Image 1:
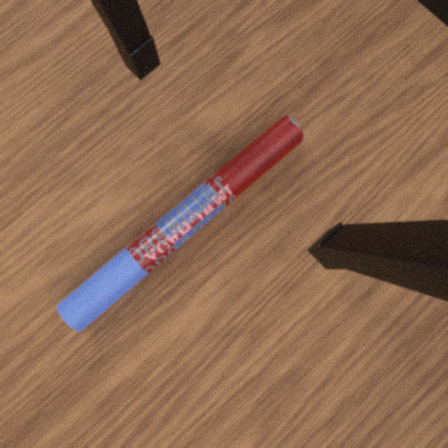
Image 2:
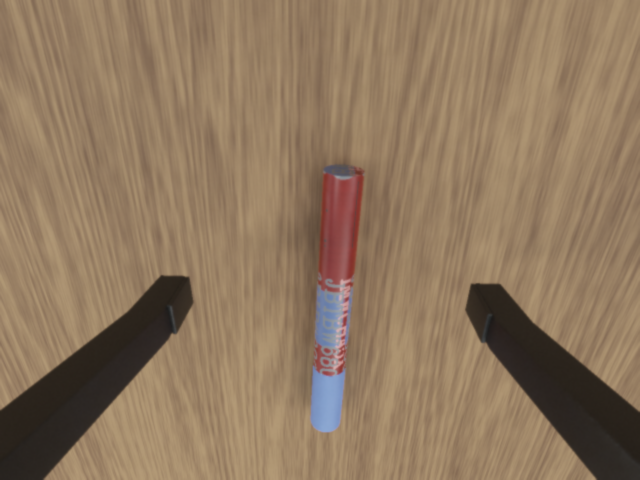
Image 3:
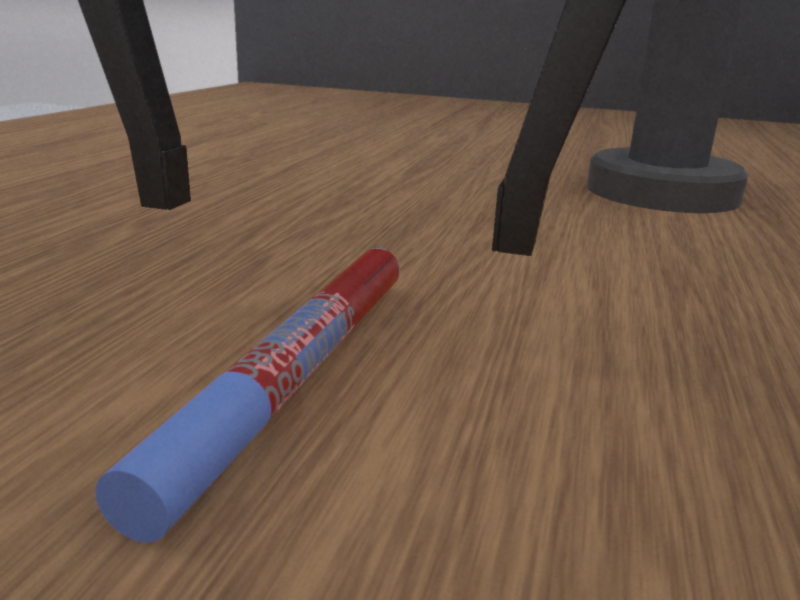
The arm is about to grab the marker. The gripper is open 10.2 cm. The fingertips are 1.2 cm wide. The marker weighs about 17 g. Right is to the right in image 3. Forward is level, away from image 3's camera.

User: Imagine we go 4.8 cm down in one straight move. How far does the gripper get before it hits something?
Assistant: About 3.6 cm
